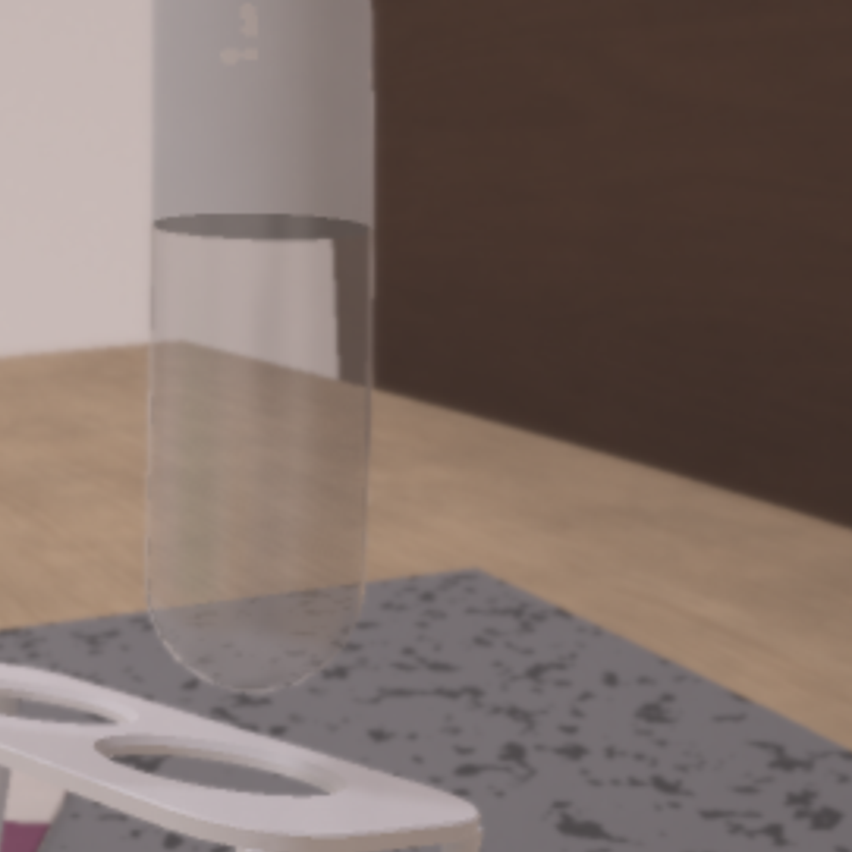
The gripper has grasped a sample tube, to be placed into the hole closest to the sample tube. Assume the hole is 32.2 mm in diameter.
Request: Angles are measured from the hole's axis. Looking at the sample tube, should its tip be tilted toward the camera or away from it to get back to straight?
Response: toward
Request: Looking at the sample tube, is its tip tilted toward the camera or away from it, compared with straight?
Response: away
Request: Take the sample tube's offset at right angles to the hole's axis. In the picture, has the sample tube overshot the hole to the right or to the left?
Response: It has overshot to the right.
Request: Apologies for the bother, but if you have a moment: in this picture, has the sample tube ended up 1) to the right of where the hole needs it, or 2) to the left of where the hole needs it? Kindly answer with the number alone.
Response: 1
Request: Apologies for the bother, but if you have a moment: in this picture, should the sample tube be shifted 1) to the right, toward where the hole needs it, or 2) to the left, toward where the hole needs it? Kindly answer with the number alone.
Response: 2
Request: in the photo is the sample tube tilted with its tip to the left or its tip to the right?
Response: right
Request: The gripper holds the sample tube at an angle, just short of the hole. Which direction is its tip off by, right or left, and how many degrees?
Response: Right, 6 degrees
